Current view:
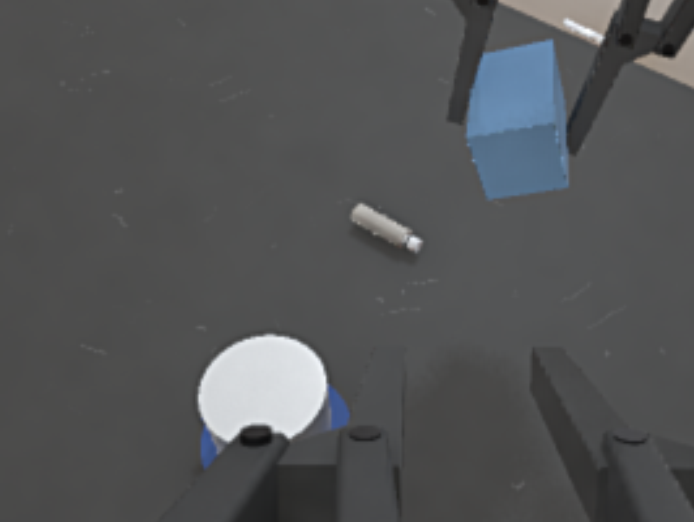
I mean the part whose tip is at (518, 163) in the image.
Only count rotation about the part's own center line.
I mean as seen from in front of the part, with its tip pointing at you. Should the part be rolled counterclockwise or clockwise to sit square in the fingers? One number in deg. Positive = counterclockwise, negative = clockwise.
-28
